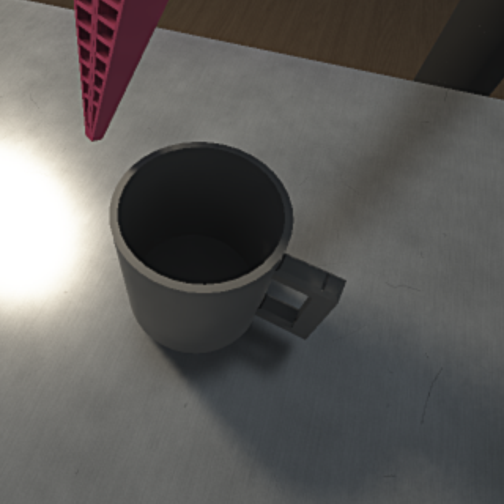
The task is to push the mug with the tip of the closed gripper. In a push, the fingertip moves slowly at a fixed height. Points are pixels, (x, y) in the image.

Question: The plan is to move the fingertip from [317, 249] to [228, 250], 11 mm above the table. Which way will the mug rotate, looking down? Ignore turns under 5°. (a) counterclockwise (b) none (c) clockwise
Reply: a
